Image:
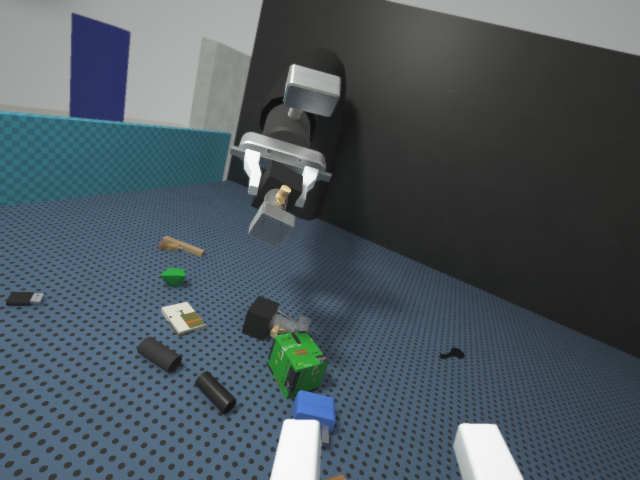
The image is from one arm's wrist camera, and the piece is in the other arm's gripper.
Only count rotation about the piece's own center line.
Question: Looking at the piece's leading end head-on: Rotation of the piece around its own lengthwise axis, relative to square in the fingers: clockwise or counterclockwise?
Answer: clockwise
